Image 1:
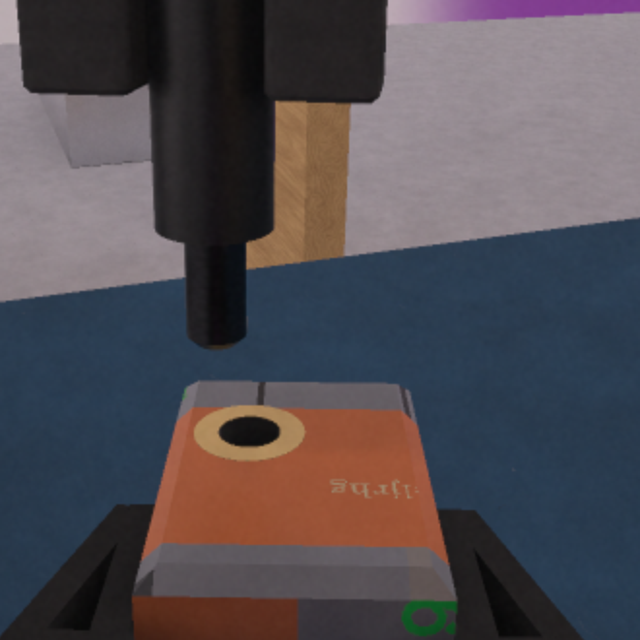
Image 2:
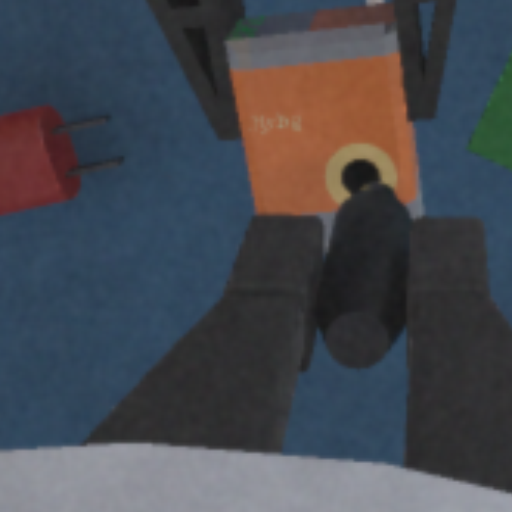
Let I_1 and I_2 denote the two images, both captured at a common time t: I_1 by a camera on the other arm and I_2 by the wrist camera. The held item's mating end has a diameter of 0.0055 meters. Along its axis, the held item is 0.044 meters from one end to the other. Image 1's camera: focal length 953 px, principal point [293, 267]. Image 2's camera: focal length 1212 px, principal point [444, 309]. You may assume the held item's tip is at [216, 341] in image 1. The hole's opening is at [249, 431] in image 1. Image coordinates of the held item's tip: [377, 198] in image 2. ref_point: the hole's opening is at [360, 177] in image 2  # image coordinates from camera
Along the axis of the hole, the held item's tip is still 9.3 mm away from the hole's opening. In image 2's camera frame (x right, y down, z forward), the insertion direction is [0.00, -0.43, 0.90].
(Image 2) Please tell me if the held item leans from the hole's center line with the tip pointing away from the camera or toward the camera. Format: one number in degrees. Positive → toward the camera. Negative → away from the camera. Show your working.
If it were straight, the held item would be seen about 21° from end-on
It's seen about 21° from end-on
Its back end leans 21 - 21 = 0°
Answer: 0
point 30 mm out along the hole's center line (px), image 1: [247, 117]
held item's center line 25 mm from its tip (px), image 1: [212, 64]
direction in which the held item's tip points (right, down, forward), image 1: [-0.01, 0.94, 0.34]
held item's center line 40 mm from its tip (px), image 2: [359, 326]
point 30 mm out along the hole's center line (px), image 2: [345, 258]
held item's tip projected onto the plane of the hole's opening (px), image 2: [380, 176]
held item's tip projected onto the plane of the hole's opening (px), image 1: [218, 431]
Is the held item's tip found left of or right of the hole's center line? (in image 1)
left
